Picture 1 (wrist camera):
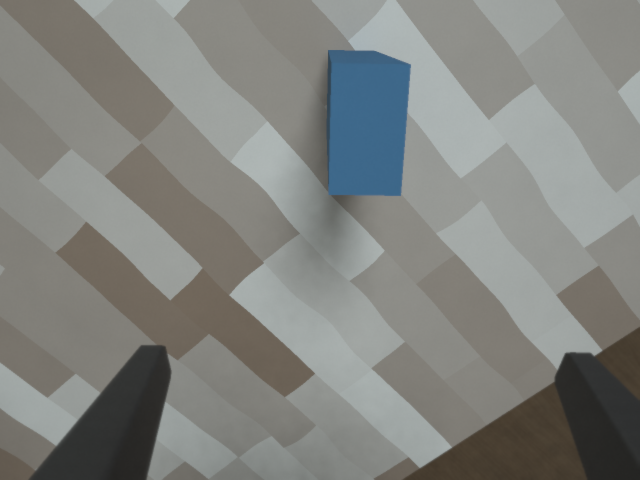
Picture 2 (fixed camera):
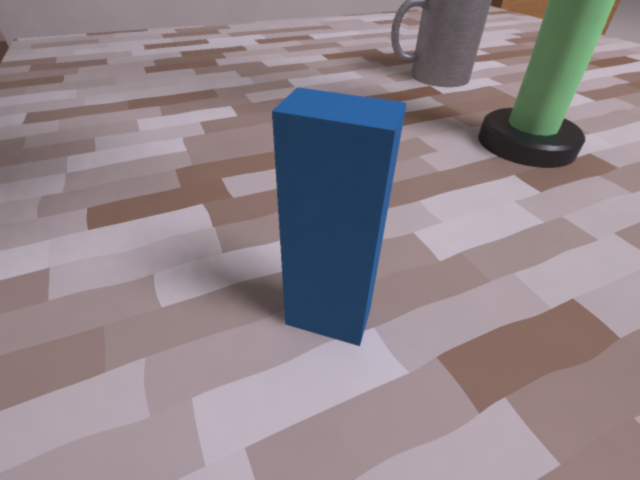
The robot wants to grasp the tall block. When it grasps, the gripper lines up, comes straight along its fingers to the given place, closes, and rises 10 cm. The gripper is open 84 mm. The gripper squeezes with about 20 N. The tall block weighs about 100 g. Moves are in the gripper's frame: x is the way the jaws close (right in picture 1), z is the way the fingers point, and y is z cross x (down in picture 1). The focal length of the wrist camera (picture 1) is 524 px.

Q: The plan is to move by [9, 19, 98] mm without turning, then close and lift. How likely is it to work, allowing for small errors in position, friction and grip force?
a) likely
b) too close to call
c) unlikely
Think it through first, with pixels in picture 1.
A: Open fingertips: [261, 193] and [478, 197]
Their height above the table: 90 mm
Way in: clear.
Between the pads: nothing. They close 3 mm to the side of it.
Answer: c

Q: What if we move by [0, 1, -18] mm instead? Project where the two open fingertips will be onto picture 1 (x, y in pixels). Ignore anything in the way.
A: [144, 437] and [592, 444]
